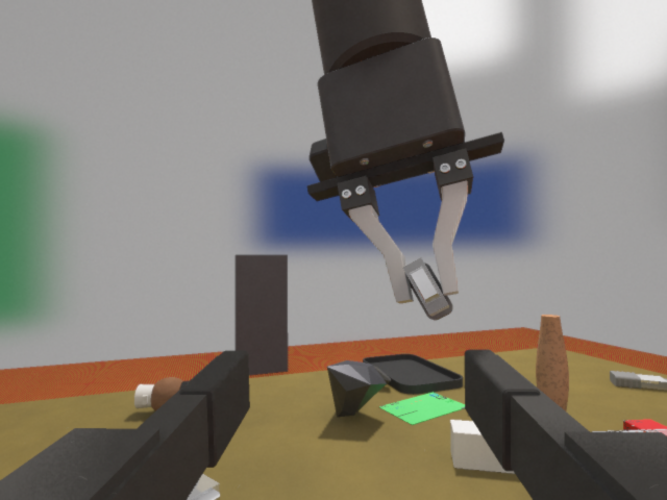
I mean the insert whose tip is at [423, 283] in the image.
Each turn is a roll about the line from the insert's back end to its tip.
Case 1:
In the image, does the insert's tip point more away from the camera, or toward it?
toward
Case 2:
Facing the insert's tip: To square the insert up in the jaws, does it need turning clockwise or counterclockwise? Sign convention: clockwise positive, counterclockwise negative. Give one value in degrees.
+18
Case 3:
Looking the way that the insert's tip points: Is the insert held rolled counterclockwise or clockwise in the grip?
clockwise
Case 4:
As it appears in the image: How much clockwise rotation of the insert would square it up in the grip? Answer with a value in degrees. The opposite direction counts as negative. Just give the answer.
+18
